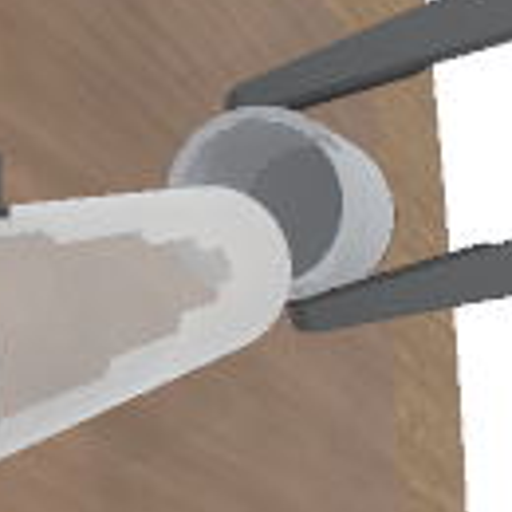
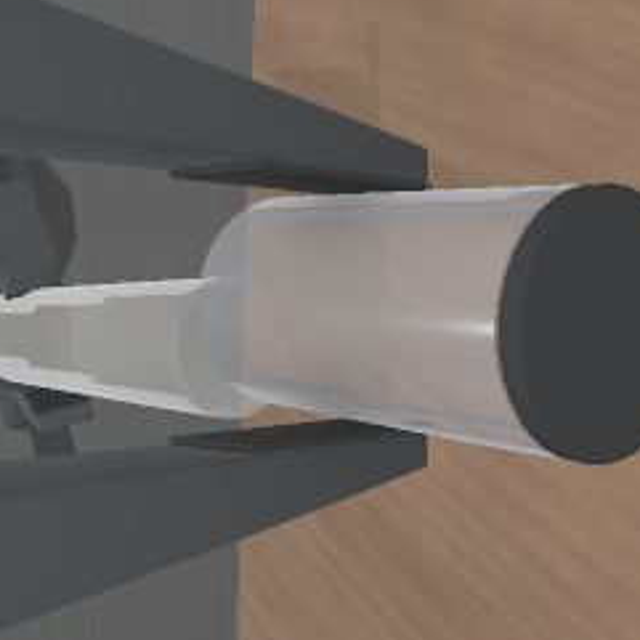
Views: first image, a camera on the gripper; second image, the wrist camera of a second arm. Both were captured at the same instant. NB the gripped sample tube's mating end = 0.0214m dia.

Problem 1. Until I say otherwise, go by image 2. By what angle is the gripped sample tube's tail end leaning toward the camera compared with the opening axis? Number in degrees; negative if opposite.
-5
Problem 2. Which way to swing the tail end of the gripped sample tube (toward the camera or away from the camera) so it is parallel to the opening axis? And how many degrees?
toward, 5°
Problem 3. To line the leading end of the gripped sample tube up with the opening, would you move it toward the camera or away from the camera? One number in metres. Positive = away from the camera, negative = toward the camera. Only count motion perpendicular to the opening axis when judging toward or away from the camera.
-0.0061
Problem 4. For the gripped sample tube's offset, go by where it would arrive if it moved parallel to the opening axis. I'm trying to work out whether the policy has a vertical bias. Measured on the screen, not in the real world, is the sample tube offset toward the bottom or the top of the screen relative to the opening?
Bottom
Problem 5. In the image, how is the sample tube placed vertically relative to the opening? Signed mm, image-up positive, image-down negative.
-7.4 mm
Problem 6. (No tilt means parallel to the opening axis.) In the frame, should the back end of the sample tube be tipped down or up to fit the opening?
up
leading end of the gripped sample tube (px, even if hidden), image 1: (211, 268)
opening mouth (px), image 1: (260, 203)
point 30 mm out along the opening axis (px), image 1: (220, 194)
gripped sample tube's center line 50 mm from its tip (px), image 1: (89, 302)
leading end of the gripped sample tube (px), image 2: (236, 347)
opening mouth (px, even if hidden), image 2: (287, 300)
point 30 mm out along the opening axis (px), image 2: (178, 292)
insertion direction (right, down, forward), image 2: [0.62, 0.05, -0.79]
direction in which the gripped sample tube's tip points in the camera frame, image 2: [0.55, 0.00, -0.83]
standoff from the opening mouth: 0.0213 m
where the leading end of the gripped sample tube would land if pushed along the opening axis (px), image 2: (318, 359)
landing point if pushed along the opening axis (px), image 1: (241, 269)
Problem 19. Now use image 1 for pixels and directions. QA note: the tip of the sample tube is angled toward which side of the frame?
Right
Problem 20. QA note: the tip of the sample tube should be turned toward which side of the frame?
Left
